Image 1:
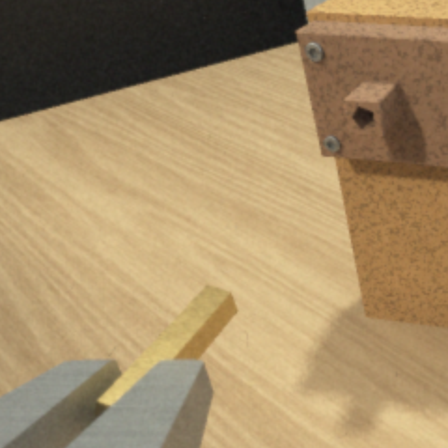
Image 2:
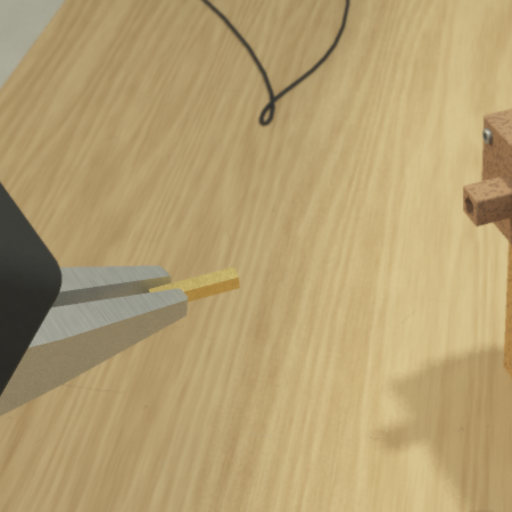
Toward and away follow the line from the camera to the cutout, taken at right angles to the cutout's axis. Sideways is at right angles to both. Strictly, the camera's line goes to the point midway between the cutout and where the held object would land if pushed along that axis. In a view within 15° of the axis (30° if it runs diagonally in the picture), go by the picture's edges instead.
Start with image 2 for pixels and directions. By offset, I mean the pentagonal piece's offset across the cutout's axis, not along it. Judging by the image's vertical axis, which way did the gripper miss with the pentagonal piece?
Down

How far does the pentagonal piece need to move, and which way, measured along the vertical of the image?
3 mm toward the top

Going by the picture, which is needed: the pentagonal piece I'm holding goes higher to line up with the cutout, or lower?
higher

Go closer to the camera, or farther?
Farther.

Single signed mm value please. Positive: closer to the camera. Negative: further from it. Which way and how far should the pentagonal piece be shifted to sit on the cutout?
-4
